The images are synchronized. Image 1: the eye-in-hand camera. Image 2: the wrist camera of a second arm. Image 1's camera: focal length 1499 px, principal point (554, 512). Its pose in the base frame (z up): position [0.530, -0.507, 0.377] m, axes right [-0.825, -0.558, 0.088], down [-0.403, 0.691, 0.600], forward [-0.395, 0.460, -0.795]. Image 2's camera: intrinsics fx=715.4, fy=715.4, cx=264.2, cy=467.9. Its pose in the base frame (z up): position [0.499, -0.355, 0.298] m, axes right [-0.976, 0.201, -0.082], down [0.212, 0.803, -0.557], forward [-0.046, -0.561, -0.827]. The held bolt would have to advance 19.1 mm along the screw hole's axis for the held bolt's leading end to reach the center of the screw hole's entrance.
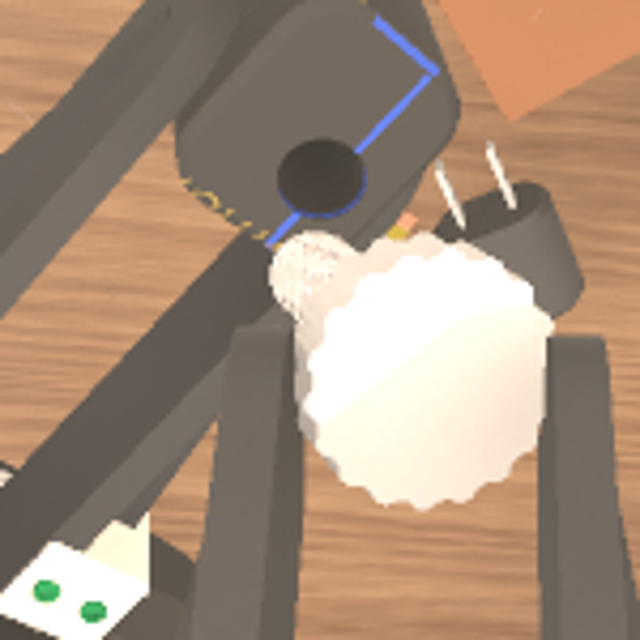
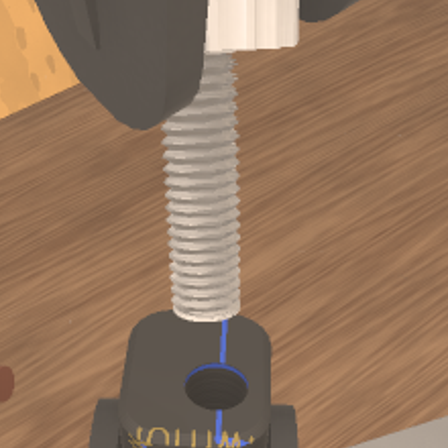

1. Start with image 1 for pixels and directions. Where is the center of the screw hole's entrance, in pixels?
(322, 180)

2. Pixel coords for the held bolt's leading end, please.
(312, 274)

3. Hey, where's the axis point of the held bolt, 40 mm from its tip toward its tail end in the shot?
(436, 383)

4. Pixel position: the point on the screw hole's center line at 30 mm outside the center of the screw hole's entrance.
(353, 321)

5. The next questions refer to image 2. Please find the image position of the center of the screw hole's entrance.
(216, 385)

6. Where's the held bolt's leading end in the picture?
(206, 309)

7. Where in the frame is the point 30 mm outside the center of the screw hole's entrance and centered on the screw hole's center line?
(222, 235)

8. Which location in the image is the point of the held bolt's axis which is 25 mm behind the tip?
(199, 119)

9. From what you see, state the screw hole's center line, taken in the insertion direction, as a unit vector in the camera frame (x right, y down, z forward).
[-0.08, 0.58, 0.81]

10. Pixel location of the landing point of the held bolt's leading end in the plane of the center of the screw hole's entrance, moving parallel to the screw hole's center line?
(204, 397)

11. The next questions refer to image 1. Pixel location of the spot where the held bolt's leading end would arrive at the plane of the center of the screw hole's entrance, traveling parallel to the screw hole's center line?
(295, 187)

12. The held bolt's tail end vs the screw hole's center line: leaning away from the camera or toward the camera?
Toward

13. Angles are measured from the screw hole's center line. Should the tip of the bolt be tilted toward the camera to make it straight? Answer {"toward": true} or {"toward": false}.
{"toward": true}

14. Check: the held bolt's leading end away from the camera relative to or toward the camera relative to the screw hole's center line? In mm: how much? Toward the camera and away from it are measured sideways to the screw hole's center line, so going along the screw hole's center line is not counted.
Away, 0.3 mm

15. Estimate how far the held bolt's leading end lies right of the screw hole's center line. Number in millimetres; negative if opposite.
-3.3

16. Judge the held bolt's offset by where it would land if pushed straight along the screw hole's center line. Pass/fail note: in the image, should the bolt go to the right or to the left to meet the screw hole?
To the right

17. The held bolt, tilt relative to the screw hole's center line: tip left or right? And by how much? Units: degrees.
Left, 13.0 degrees

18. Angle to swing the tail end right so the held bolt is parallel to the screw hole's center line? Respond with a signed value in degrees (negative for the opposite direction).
-13.0
